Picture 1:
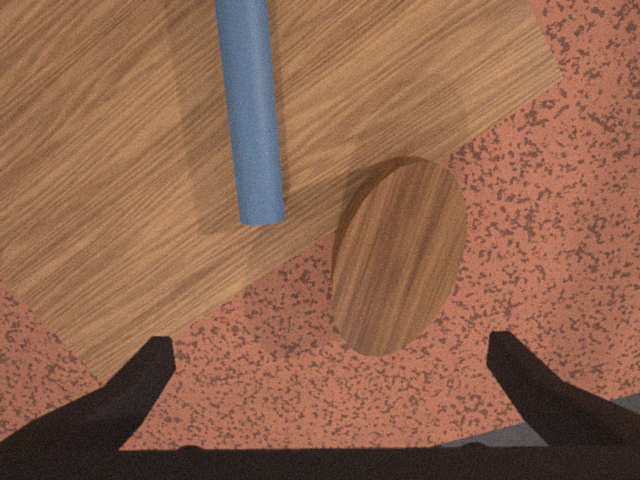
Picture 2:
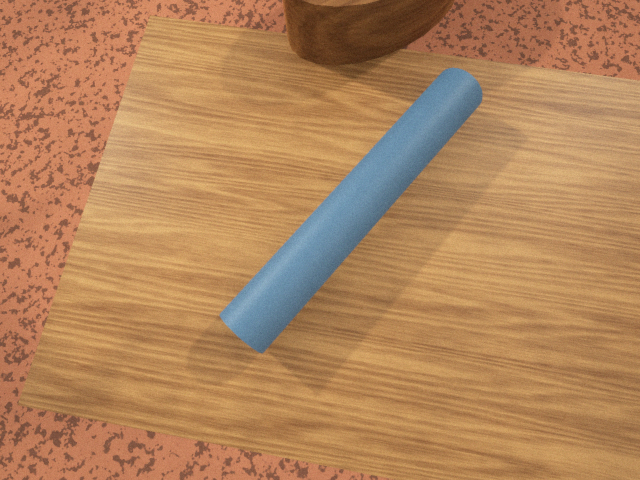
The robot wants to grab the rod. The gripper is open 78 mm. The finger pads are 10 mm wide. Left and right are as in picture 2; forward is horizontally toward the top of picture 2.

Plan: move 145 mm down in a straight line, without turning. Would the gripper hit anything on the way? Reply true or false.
true
